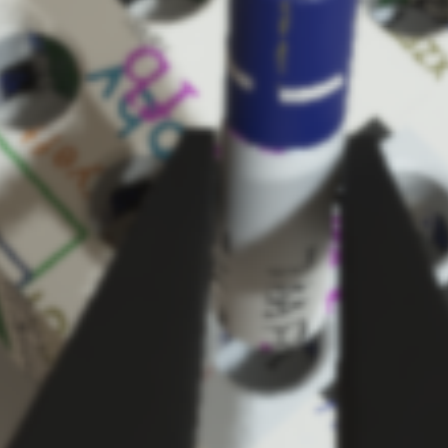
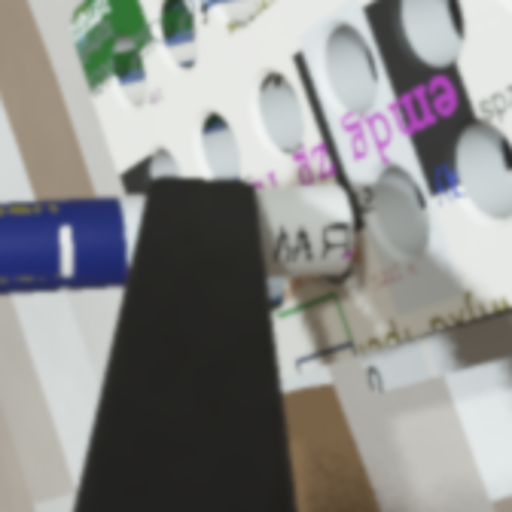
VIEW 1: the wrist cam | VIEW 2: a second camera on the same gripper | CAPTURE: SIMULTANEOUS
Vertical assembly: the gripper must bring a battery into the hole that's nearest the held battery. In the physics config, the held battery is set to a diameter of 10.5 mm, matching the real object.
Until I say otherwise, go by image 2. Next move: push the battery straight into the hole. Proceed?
Not yet. Tilt the battery's back end 13.3° down in the image and 14.7° toward the camera, pivoting on its leading end. Then guide it straight in.
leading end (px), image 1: [268, 306]
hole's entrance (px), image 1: [266, 335]
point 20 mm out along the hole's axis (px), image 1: [271, 262]
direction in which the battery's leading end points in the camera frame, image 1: [-0.03, 0.67, 0.74]
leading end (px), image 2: [340, 229]
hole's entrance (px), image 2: [396, 212]
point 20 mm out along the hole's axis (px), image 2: [257, 255]
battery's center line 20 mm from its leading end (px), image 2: [174, 238]
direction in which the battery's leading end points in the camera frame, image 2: [0.98, -0.05, 0.18]
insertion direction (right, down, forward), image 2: [0.86, -0.25, 0.44]
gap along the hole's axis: 8.2 mm
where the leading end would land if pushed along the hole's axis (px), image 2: [396, 212]
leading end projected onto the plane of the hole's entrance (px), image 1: [266, 334]
